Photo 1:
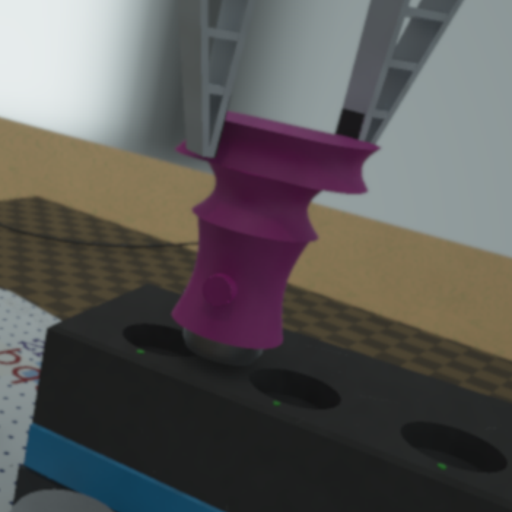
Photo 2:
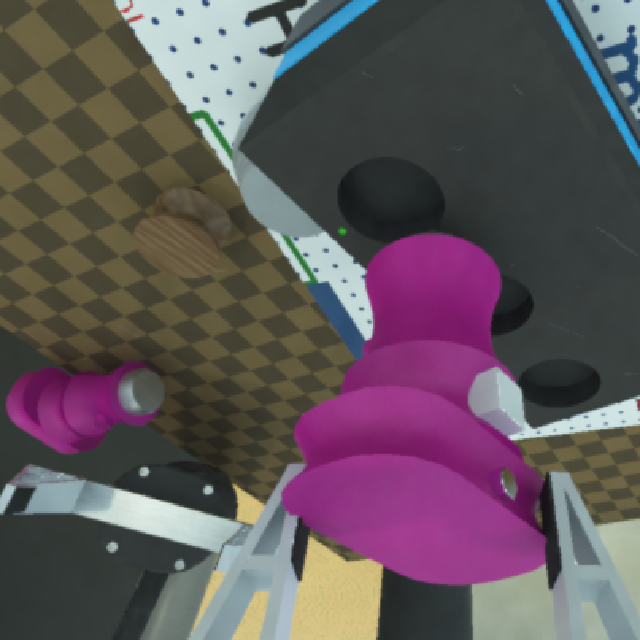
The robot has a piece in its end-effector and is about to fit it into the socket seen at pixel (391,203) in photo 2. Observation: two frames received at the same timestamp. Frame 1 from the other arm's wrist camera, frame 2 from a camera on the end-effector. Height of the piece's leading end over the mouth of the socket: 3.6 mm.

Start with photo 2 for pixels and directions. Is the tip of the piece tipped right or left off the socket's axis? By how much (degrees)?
2 deg left

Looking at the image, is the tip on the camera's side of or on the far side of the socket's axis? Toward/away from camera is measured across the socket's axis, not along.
far side

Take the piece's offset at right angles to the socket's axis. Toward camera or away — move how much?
15.3 mm toward the camera.

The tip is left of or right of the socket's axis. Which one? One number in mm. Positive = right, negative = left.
13.1

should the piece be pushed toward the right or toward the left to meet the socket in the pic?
toward the left

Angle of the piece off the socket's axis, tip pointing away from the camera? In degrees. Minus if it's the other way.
0
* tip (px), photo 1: (219, 350)
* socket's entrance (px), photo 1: (162, 339)
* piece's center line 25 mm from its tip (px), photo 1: (239, 277)
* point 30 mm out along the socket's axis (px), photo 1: (180, 255)
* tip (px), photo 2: (433, 263)
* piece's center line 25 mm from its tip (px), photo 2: (431, 334)
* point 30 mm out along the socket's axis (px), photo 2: (375, 286)
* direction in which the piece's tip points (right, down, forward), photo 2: [0.02, -0.70, 0.71]
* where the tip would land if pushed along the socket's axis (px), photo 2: (434, 254)
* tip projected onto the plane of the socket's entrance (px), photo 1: (217, 360)
